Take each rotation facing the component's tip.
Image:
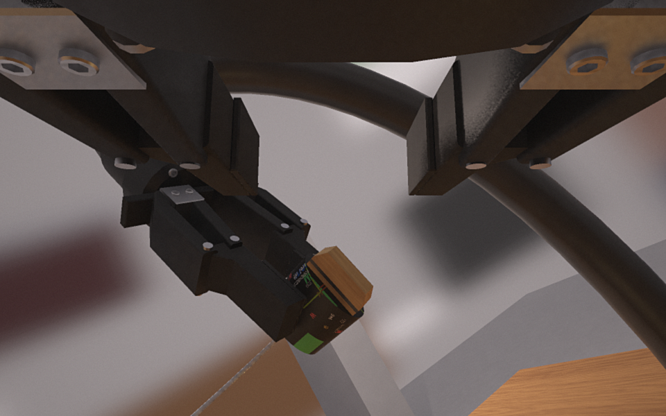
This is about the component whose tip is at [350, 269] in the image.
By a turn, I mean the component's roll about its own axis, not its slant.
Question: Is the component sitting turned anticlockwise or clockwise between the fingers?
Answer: anticlockwise
